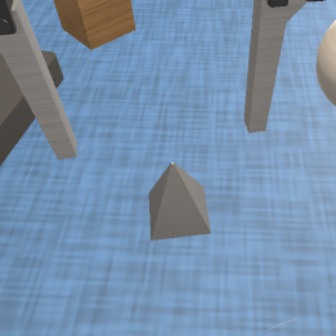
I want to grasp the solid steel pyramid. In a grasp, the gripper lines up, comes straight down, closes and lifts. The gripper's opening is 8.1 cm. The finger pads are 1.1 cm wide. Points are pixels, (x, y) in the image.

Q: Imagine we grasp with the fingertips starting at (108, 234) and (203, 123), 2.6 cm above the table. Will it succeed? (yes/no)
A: no
